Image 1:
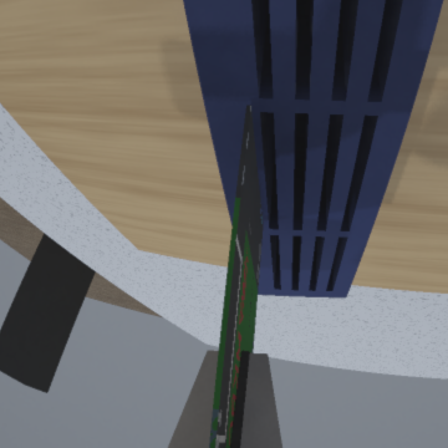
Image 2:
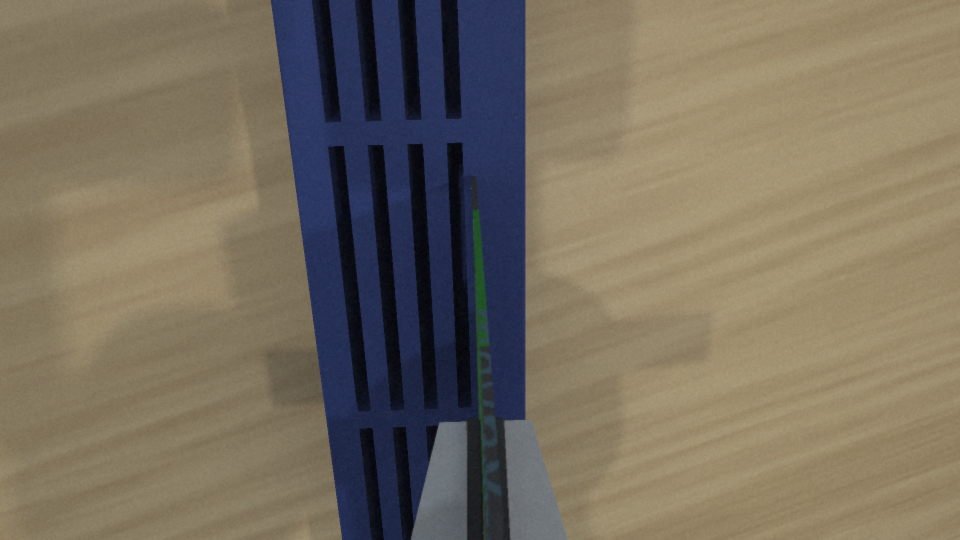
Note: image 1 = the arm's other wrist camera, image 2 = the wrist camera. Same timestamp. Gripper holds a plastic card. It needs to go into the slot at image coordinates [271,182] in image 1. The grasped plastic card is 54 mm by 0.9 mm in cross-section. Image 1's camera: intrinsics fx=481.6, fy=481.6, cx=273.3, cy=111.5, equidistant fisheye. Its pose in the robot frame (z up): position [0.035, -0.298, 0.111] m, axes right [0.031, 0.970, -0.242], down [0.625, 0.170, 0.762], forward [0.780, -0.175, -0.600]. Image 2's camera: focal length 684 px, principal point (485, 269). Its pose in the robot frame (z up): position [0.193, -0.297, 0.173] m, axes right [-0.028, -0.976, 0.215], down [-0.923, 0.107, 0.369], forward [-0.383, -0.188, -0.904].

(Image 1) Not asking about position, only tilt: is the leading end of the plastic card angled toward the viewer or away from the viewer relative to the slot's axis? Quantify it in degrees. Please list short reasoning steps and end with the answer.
If it were straight, the plastic card would be seen about 59° from end-on
It's seen about 59° from end-on
Its tail end leans 59 - 59 = 0°
=> 0 deg
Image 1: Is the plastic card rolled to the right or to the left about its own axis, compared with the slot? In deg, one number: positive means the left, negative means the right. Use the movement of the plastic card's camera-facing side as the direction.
0
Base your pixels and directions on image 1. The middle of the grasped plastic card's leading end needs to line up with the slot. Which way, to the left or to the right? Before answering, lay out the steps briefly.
Leading end at (256, 176), slot at (271, 182)
Gap along the axis ≈ 1.2 mm
Pushed straight in, it lands at (256, 171)
Its miss has a component of 15.0 px to the left
Scale that way ≈ 4.1 px/mm
Offset = 15.0 / 4.1 = 3.7 mm
=> right
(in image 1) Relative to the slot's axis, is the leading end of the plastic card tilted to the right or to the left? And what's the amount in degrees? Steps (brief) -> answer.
Leading end at (256, 176)
30 mm back along its center line: (245, 297)
If it were straight, that would be at (245, 297)
The difference has a component of 0.0 px to the right
At about 4.78 px/mm, that's 0.0 / 4.78 = 0.0 mm
Its tail end leans asin(0.0 / 30) = 0° that way
=> 0 deg
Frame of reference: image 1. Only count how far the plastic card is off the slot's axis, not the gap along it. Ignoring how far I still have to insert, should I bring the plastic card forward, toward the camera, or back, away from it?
I should bring it back.
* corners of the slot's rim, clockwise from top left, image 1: (259, 112), (273, 112), (278, 229), (269, 229)
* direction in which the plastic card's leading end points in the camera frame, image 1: [0.06, -0.78, 0.62]
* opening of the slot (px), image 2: (460, 285)
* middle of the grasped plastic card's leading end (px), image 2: (477, 310)
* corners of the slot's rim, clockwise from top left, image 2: (446, 142), (462, 142), (471, 407), (458, 407)
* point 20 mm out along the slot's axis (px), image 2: (459, 334)
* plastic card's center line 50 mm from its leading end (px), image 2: (486, 481)
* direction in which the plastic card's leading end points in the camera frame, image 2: [-0.03, -0.38, 0.92]
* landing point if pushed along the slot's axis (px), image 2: (477, 307)
